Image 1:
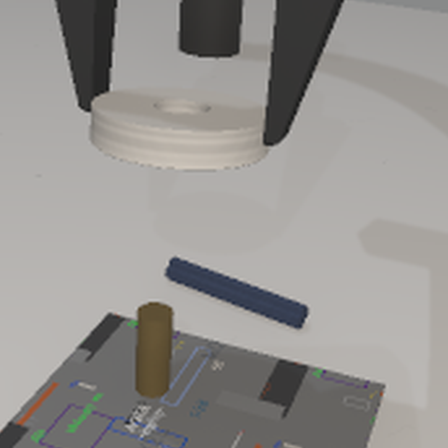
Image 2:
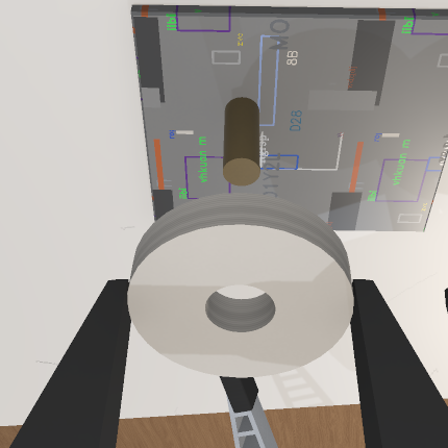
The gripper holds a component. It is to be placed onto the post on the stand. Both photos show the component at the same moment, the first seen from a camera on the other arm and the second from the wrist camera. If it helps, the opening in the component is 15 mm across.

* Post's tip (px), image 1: (155, 312)
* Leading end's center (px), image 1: (179, 142)
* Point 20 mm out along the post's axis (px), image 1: (158, 249)
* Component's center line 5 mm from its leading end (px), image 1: (180, 124)
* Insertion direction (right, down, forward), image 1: [-0.04, 0.89, 0.45]
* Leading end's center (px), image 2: (241, 276)
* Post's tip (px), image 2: (241, 172)
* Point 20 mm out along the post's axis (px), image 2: (241, 225)
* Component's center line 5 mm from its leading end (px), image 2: (240, 292)
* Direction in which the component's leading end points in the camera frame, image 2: [0.02, -0.70, 0.71]
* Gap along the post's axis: 46.8 mm
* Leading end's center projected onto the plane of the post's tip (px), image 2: (242, 139)
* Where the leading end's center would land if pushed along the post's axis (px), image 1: (171, 292)
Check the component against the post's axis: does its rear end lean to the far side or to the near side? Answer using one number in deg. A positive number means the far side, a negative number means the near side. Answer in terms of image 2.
-5.2
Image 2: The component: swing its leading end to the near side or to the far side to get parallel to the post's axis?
Near side
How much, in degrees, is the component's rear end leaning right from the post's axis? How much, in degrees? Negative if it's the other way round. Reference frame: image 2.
-0.9
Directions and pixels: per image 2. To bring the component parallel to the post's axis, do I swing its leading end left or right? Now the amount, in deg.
Left, 0.9°
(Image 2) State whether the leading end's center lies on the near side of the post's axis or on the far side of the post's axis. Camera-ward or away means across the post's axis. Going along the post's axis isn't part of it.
Near side
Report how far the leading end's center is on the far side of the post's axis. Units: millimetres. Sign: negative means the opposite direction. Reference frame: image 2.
-11.8
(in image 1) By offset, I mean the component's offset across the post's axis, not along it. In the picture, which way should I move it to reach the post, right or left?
left
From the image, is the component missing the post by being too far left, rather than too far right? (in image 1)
No
